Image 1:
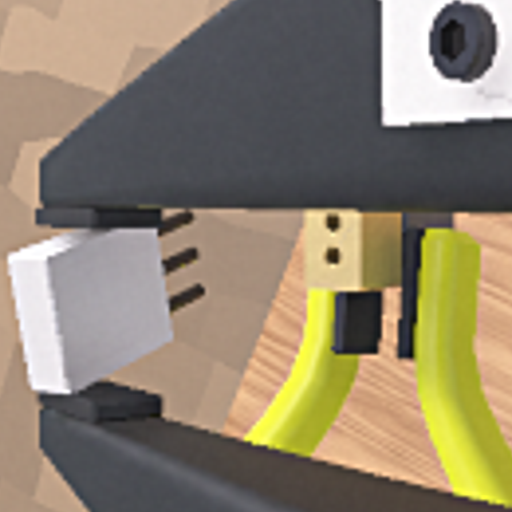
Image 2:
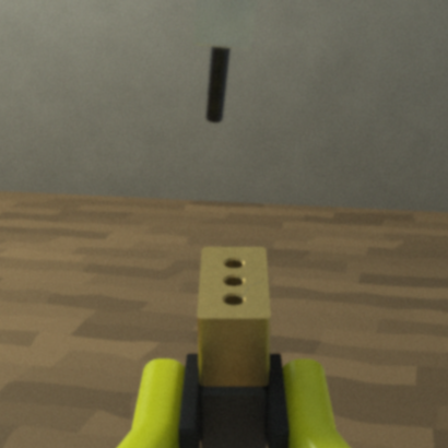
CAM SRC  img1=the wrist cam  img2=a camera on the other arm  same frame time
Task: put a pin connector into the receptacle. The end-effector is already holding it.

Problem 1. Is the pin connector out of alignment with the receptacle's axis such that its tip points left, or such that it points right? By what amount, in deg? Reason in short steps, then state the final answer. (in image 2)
Tip at (215, 95)
10 mm back along its center line: (223, 17)
If it were straight, that would be at (214, 9)
The difference has a component of 8.7 px right
At about 8.77 px/mm, that's 8.7 / 8.77 = 1.0 mm
Its rear end leans asin(1.0 / 10) = 6° that way, so its tip points left
Answer: Left, 6 degrees
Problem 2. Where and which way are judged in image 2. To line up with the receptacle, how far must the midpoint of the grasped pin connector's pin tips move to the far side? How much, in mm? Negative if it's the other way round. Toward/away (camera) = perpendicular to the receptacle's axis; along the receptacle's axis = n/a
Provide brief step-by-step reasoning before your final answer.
Image 2: tip at (215, 95), receptacle at (233, 280)
Image 1: tip at (193, 253), receptacle at (332, 222)
Let g be the gap along the axis, d the offset away from image 2's camera, and s the offset to the right in image 2
s ≈ -2.3 mm
In image 2 it looks 22.6 mm out along the axis: 0.86 g + 0.51 d + 0.01 s = 22.6
In image 1 it looks 3.6 mm across the axis (down is positive): -1.0 d + 0.02 s = 3.6
Solving: g = 28.5 mm, d = -3.6 mm
Answer: 3.6
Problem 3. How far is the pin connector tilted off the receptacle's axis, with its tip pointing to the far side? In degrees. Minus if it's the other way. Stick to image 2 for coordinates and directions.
13
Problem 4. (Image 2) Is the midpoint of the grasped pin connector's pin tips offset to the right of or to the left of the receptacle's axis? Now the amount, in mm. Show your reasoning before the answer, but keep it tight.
Tip at (215, 95), receptacle at (233, 280)
Gap along the axis ≈ 28.5 mm
Pushed straight in, it lands at (217, 293)
Its miss has a component of 16.0 px left
Scale that way ≈ 6.99 px/mm
Offset = 16.0 / 6.99 = 2.3 mm
Answer: Left, 2.3 mm
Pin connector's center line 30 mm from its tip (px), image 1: (43, 323)
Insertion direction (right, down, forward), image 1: [0.72, 0.00, 0.69]
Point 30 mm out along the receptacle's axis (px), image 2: (233, 74)
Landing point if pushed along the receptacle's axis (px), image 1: (320, 247)
